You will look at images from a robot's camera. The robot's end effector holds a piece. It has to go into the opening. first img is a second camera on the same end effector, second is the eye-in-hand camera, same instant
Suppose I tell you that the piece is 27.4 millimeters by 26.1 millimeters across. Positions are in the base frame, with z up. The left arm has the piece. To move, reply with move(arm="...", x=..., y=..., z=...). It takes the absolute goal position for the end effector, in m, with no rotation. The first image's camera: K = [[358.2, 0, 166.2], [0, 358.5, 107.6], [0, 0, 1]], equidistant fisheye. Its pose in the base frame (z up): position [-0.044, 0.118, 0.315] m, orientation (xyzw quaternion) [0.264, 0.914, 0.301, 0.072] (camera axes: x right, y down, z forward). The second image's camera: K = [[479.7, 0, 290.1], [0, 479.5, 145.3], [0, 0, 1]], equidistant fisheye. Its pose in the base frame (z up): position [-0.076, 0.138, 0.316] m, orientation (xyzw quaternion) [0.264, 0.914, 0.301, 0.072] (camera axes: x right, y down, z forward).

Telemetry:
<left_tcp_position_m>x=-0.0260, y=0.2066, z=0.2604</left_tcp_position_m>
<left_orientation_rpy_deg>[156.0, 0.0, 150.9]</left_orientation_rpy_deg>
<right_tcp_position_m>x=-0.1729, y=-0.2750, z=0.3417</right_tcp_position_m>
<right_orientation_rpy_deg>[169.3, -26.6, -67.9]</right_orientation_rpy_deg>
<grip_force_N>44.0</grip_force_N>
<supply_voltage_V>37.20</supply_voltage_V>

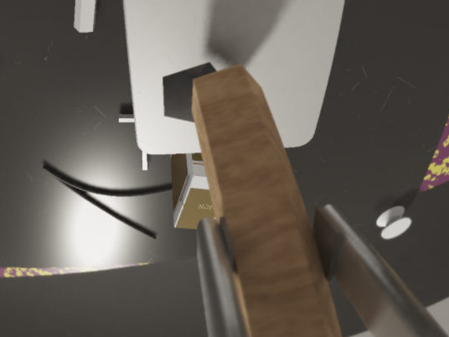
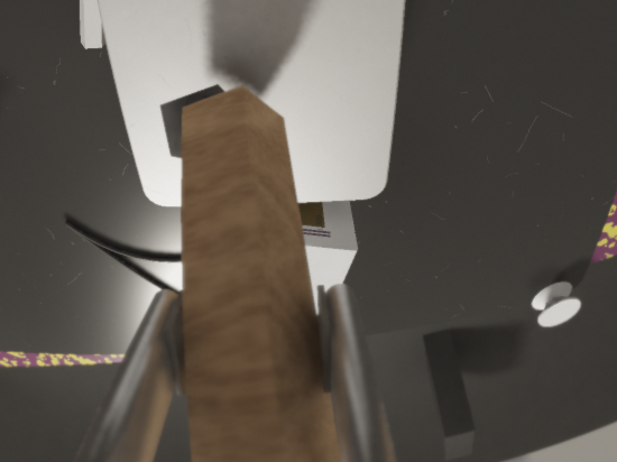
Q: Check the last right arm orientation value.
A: [169.3, -26.6, -67.9]
